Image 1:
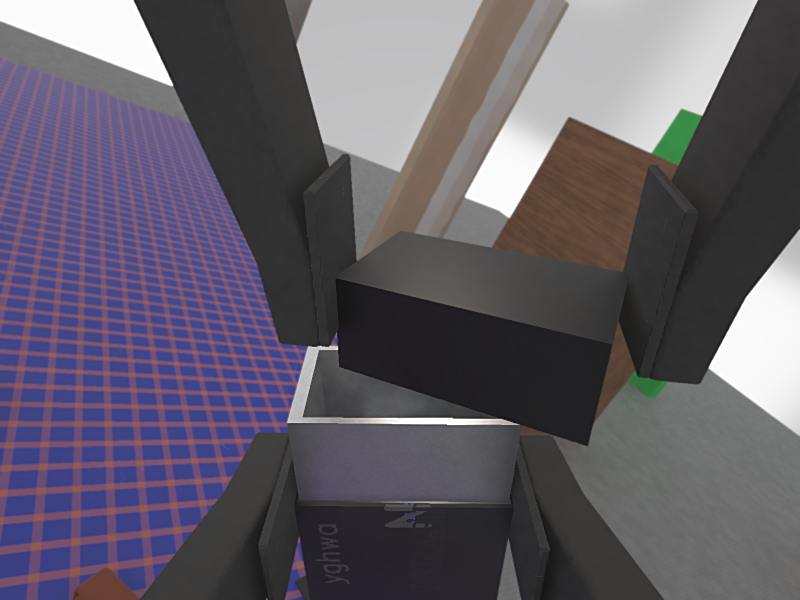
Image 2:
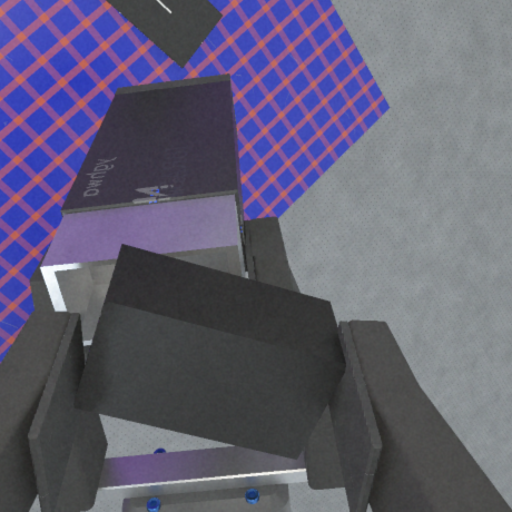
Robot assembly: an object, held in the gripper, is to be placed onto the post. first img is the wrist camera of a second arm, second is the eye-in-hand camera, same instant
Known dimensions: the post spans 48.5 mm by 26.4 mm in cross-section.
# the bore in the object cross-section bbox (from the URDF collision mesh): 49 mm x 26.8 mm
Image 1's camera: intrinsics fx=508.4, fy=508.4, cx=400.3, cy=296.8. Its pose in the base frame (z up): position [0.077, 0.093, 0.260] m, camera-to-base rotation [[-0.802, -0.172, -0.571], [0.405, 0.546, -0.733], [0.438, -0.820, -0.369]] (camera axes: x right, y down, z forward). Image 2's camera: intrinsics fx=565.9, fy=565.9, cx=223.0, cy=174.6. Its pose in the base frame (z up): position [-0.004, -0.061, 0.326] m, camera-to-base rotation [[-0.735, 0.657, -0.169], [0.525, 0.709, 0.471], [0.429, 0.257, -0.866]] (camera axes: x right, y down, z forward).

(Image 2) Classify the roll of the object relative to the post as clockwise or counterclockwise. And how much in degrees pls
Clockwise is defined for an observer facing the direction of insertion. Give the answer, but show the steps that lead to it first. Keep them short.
Across its leading end, its midline runs from (106, 293) to (307, 345)
Matched to the post, that would run from (105, 331) to (314, 308)
So it's rolled about 26° clockwise
=> clockwise, 26°
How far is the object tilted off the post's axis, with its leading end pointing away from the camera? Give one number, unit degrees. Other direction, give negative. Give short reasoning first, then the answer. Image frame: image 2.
If it were straight, the object would be seen about 42° from end-on
It's seen about 38° from end-on
Its rear end leans 42 - 38 = 4° towards the camera, so its leading end points away from the camera
=> 4
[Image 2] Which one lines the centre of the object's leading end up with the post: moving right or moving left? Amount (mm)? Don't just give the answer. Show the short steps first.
Leading end at (209, 320), post at (148, 298)
Gap along the axis ≈ 7.2 mm
Pushed straight on, it lands at (209, 300)
Its miss has a component of 61.4 px right
Scale that way ≈ 3.96 px/mm
Offset = 61.4 / 3.96 = 15.5 mm
=> left, 15.5 mm
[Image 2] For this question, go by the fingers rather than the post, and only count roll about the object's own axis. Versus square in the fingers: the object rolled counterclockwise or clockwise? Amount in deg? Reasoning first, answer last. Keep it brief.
Across its leading end, its midline runs from (106, 293) to (307, 345)
Square in the fingers, that would run from (103, 317) to (314, 322)
So it's rolled about 16° clockwise
=> clockwise, 16°
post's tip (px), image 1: (404, 381)
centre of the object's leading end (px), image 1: (475, 364)
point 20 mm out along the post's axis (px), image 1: (405, 307)
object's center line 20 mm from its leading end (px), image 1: (483, 281)
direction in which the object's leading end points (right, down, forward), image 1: [-0.01, 0.88, 0.47]
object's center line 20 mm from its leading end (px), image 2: (208, 381)
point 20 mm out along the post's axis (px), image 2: (138, 357)
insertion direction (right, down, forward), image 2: [-0.01, -0.46, 0.89]
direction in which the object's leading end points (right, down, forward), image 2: [-0.01, -0.41, 0.91]
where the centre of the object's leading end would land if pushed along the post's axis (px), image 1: (472, 390)
